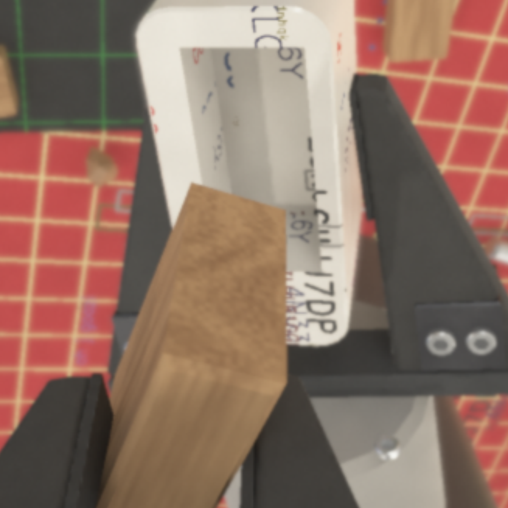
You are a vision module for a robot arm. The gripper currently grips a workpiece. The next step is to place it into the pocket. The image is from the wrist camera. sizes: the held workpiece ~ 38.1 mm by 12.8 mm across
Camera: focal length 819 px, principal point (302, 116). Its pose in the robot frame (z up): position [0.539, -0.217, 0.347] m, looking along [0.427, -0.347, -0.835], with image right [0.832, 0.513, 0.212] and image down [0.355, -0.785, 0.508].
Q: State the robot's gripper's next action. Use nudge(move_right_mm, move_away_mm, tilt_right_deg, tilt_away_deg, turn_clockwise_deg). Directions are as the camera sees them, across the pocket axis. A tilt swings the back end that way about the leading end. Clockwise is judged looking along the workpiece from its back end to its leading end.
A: nudge(2.7, -3.6, -8, 3, -25)
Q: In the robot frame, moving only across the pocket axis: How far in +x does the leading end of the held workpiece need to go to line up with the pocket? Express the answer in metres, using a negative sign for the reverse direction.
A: 0.0015
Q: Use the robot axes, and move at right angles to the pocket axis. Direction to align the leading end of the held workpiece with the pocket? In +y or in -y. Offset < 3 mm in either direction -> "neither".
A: +y
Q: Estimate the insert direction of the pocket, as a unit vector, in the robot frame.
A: [0.29, 0.19, -0.94]
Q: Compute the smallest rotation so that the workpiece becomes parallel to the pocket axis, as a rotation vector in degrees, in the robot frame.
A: [5, -7, 0]
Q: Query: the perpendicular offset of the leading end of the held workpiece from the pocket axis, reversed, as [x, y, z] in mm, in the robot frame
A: [1.5, 4.0, 1.3]
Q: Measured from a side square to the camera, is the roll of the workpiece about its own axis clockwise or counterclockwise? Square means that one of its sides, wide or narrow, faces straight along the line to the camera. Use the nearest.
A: clockwise
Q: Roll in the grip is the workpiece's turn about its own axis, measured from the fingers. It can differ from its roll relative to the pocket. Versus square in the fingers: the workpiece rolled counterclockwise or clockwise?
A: clockwise
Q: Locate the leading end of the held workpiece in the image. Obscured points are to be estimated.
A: (195, 294)
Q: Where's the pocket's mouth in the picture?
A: (256, 168)
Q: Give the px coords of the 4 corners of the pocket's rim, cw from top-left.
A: (179, 47), (304, 47), (322, 272), (215, 268)
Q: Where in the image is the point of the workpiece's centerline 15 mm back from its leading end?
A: (183, 379)
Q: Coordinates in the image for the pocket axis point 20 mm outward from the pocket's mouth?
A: (230, 247)
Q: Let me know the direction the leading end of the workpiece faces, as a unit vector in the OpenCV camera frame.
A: [-0.02, -0.53, 0.85]
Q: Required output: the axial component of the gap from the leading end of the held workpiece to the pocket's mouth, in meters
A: 0.0273 m
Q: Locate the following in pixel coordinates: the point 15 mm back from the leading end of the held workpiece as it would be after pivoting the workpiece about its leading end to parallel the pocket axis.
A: (165, 379)
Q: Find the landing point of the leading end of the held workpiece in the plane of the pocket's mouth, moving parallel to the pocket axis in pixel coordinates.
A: (235, 179)
